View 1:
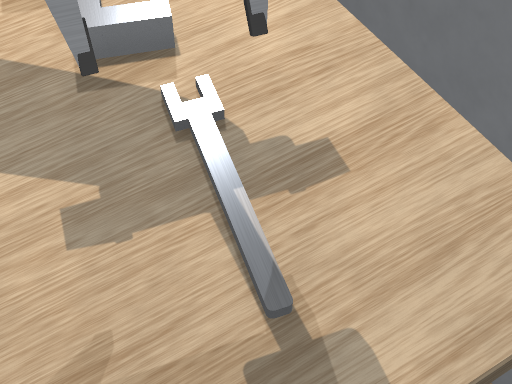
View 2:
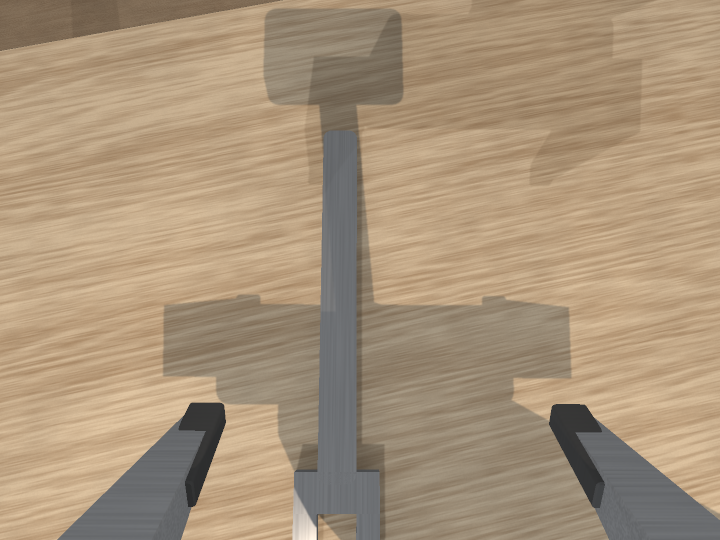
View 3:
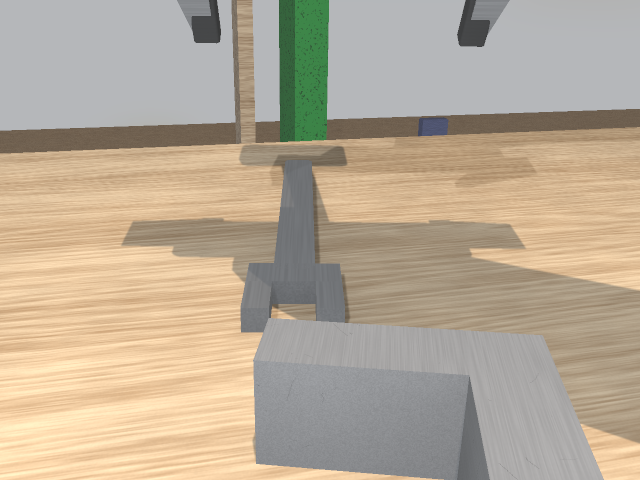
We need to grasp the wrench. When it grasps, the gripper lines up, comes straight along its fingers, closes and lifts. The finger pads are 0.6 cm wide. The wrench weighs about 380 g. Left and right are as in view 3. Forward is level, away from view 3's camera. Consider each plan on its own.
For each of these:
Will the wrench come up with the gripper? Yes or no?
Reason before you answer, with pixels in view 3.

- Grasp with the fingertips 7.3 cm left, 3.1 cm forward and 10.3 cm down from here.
Open fingertips: [99, 231] and [291, 233]
Their height above the table: 0.1 cm
Way in: a finger hits the wrench at [293, 224].
Answer: No

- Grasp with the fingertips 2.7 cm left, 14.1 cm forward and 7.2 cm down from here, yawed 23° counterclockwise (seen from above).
Open fingertips: [217, 138] and [359, 126]
Their height above the table: 3.2 cm
Way in: clear.
Between the pads: nothing. They close 3.4 cm to the side of it.
Answer: No

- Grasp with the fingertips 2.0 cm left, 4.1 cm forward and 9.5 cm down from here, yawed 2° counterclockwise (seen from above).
Open fingertips: [202, 214] and [389, 213]
Their height above the table: 0.9 cm
Way in: clear.
The fingers overlap it by 0.4 cm from their tips.
Width at the pads: 1.8 cm
Once gripped, the pads press on it head-on.
Weight: about 380 g
Center of mass: [296, 228]
The pads can hold that.
Answer: Yes

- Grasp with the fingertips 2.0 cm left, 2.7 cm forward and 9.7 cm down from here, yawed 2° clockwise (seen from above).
Open fingertips: [198, 224] and [392, 228]
Their height above the table: 0.7 cm
Way in: clear.
The fingers overlap it by 0.7 cm from their tips.
Width at the pads: 1.8 cm
Once gripped, the pads press on it head-on.
Weight: about 380 g
Center of mass: [296, 228]
The pads can hold that.
Answer: Yes

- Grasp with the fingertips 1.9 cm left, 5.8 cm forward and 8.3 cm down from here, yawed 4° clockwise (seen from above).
Open fingertips: [209, 180] and [391, 185]
Their height above the table: 2.1 cm
Way in: clear.
Between the pads: nothing. They close 1.1 cm short of it.
Answer: No
